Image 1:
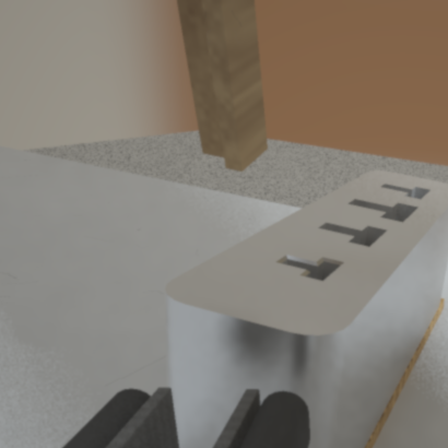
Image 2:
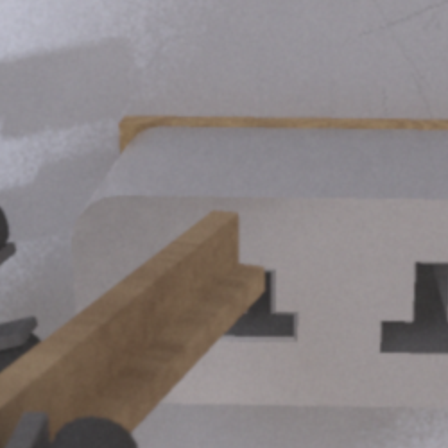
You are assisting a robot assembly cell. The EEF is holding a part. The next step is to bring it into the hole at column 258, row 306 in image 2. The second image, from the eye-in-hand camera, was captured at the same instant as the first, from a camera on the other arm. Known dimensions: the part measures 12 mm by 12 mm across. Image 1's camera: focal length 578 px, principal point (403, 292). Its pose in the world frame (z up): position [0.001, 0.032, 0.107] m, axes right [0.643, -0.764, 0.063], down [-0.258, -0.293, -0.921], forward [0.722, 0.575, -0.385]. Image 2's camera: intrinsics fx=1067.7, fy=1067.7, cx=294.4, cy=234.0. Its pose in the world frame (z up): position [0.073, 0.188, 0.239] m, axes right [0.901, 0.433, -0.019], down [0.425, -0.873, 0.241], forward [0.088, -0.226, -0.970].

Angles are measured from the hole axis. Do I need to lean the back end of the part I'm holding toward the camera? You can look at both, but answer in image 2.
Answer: Yes.

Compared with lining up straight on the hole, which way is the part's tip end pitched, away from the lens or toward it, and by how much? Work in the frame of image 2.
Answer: Toward the lens, 3°

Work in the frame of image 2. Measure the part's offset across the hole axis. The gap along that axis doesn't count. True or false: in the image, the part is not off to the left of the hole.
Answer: False

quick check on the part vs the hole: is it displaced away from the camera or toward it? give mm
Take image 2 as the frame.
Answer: toward the camera, 18 mm

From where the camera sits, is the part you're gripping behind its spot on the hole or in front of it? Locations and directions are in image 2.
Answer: In front

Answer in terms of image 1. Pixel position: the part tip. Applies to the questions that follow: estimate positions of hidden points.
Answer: (231, 154)

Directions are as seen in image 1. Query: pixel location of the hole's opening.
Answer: (307, 264)

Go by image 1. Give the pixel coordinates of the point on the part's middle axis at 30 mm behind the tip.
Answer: (212, 12)

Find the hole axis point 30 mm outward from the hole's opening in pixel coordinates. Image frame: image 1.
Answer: (318, 139)

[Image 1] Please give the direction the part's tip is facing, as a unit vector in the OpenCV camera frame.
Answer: [-0.07, 0.76, 0.64]

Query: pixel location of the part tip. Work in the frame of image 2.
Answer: (226, 249)

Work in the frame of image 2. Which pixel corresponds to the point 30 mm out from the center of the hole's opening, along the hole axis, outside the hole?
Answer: (248, 383)

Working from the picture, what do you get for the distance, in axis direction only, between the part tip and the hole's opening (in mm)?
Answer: 24 mm

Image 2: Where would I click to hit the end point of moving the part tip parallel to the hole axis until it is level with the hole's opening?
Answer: (237, 203)

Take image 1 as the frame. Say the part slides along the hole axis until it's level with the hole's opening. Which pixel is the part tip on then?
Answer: (228, 251)

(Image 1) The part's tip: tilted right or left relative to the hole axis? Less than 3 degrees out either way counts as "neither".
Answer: right

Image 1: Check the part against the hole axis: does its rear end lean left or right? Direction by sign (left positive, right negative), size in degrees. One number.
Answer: +7
